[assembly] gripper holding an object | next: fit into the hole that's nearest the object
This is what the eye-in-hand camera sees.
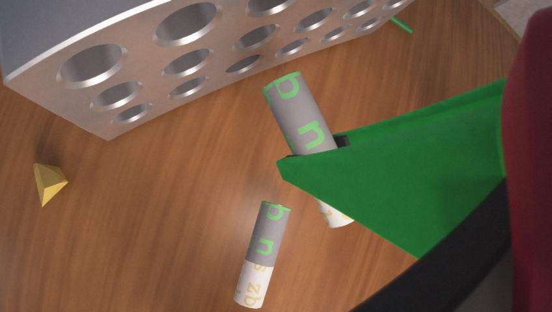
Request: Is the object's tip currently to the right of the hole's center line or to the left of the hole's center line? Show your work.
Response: Tip at (280, 81), hole at (256, 39)
Gap along the axis ≈ 22.2 mm
Pushed straight in, it lands at (257, 37)
Its miss has a component of 1.8 px to the right
Scale that way ≈ 2.3 px/mm
Offset = 1.8 / 2.3 = 0.8 mm
Final answer: right
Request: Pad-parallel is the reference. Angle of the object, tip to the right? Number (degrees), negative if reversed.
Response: -2
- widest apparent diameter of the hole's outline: 46 px
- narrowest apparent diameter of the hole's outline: 15 px
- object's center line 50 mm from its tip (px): (332, 187)
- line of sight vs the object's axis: 80 deg
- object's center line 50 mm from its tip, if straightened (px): (332, 187)
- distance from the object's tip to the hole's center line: 1.9 mm
